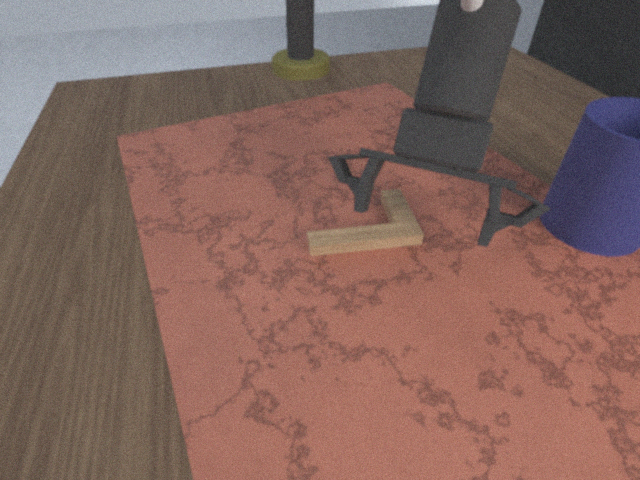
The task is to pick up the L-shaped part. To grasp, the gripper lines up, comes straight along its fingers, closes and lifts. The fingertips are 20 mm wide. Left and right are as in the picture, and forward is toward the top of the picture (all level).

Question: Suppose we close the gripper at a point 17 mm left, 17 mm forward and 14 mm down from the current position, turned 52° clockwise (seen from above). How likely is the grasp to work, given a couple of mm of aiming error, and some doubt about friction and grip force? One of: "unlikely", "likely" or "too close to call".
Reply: too close to call
